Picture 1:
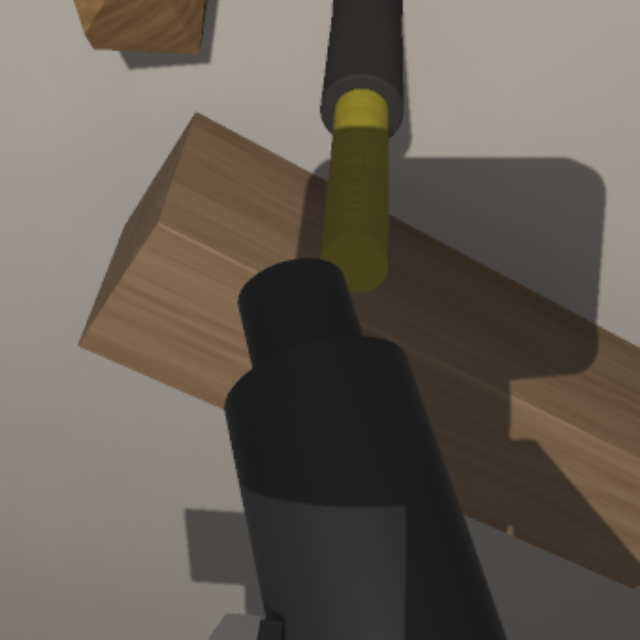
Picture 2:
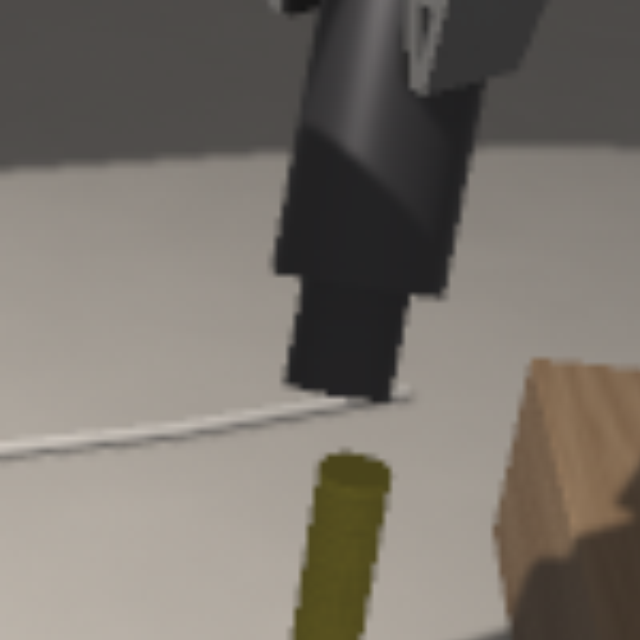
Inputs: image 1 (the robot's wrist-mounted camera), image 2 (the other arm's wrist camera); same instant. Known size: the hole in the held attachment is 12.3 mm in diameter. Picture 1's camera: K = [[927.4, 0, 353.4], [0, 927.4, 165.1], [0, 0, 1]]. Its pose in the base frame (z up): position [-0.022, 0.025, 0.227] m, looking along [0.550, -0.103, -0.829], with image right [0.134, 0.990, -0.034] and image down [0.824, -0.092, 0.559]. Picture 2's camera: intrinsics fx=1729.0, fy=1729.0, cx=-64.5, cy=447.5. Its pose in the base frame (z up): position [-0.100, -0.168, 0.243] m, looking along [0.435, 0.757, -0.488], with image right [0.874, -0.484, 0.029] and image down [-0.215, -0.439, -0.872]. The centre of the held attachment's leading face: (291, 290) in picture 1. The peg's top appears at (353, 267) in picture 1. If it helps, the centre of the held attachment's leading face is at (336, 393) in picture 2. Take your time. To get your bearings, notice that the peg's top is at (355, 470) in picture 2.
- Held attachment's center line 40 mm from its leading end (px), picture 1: (368, 571)
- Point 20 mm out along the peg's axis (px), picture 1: (349, 353)
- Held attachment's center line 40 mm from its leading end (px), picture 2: (387, 121)
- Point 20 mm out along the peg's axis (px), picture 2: (374, 357)
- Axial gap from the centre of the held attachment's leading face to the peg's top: 19.8 mm
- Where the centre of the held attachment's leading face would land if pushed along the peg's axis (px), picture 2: (317, 508)
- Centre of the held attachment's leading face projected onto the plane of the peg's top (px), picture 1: (302, 208)
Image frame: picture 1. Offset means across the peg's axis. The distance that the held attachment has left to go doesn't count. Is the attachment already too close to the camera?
Yes
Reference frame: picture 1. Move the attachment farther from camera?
Yes
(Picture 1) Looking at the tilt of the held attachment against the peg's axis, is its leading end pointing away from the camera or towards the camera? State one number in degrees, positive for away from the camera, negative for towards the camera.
-14
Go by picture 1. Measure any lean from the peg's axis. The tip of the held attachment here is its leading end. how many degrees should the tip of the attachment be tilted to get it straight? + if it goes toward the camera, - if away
-14°
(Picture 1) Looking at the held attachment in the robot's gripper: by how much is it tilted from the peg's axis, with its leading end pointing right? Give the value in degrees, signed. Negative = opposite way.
-19
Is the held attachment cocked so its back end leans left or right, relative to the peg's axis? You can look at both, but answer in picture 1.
Right
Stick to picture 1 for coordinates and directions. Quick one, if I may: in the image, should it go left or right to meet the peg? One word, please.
right
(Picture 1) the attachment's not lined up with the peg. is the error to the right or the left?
to the left
